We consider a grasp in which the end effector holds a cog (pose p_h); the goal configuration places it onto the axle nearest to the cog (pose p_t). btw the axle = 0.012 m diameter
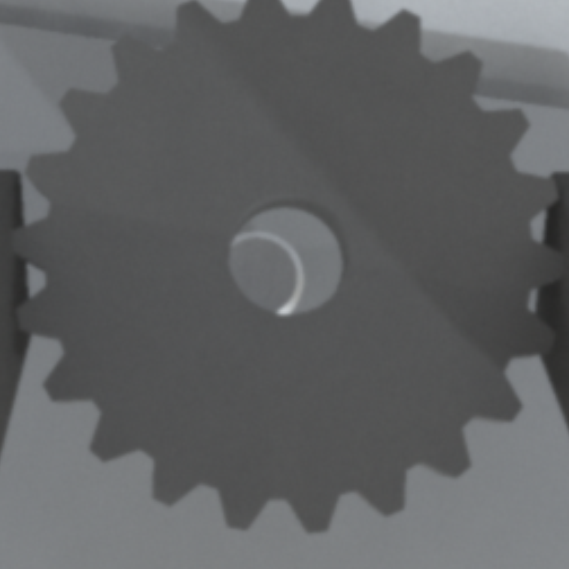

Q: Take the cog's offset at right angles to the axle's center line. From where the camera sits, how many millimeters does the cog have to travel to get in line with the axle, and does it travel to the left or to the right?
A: 2.5 mm, to the left

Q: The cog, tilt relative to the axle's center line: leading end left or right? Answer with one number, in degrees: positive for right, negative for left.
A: 0.0

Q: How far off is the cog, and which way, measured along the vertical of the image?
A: 1.6 mm toward the bottom

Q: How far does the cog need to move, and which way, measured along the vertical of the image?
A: 1.6 mm toward the top
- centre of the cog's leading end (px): (285, 264)
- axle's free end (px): (256, 277)
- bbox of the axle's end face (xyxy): [216, 237, 297, 317]
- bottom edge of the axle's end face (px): (257, 317)
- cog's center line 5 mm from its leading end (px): (286, 258)
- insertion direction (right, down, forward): [-0.01, 0.10, 1.00]
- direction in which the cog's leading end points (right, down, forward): [-0.01, 0.10, 1.00]
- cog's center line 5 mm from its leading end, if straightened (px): (286, 258)
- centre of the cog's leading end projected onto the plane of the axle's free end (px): (276, 289)
